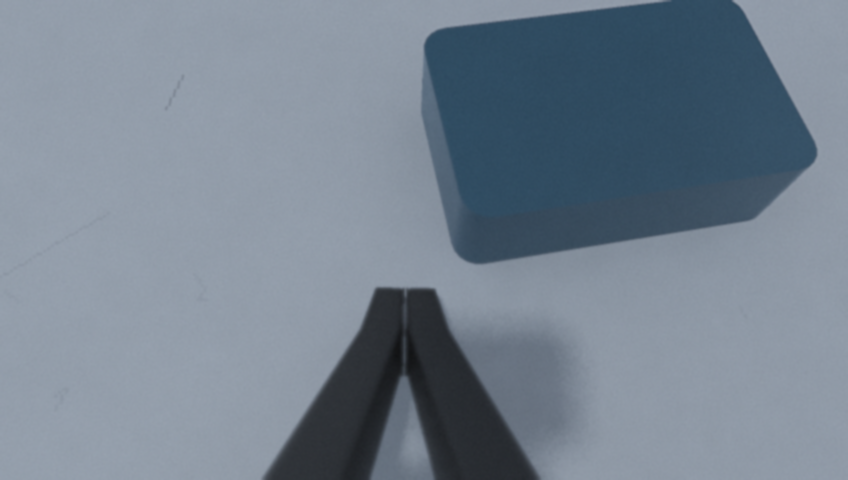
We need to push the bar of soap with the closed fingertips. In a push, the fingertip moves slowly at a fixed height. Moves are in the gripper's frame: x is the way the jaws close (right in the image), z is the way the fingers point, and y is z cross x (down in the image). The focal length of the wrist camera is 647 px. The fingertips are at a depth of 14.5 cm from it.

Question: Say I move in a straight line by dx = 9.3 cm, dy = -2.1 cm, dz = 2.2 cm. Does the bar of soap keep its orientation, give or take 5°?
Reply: Yes

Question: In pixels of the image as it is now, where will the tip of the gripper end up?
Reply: [778, 202]

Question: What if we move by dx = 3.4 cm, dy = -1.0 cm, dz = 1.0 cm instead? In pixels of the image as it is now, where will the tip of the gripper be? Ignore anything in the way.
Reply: [548, 256]
